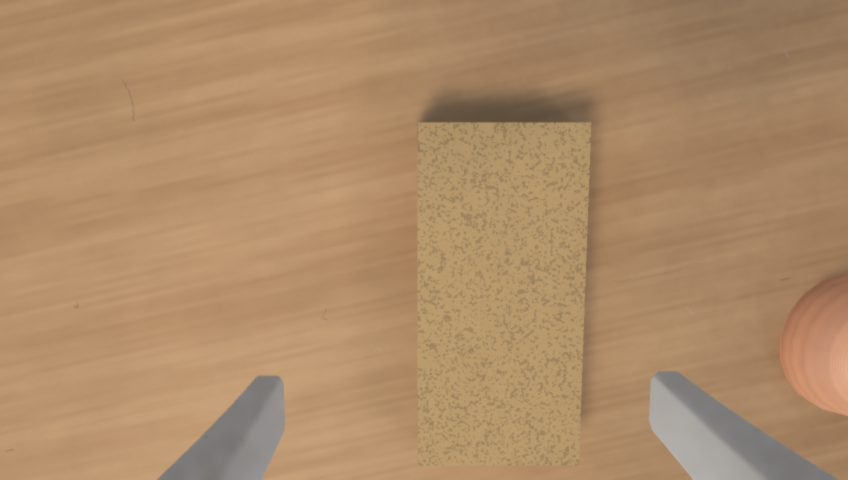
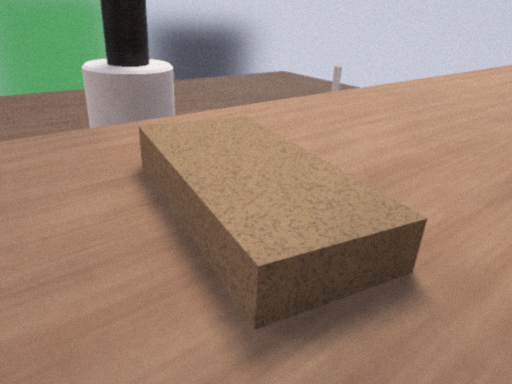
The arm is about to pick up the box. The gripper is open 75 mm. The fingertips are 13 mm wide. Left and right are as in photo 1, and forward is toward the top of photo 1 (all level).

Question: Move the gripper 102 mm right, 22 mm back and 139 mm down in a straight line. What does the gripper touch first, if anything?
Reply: The box
